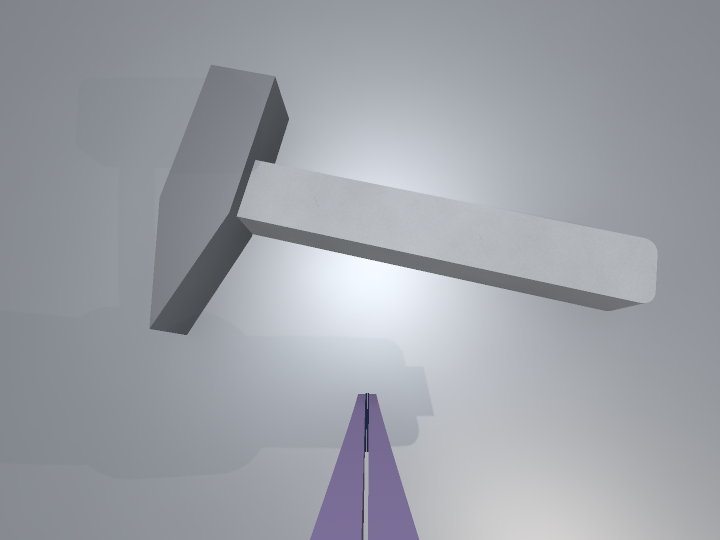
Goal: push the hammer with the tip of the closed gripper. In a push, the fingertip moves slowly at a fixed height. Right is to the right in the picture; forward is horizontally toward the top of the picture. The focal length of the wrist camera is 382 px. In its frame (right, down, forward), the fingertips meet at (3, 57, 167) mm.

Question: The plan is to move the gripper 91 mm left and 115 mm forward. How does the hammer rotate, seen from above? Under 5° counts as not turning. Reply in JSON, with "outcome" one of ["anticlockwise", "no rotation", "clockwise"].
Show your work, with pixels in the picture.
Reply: The push goes from (367, 399) to (189, 164).
In the picture, it goes mostly up.
The center of mass is at (241, 185). Projected to the push's height, it's at (247, 193).
The push's line passes left of the center of mass.
Pushing up, left of the center of mass, turns it clockwise.
Answer: {"outcome": "clockwise"}

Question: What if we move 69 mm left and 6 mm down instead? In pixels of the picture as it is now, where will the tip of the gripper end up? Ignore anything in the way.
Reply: (216, 398)
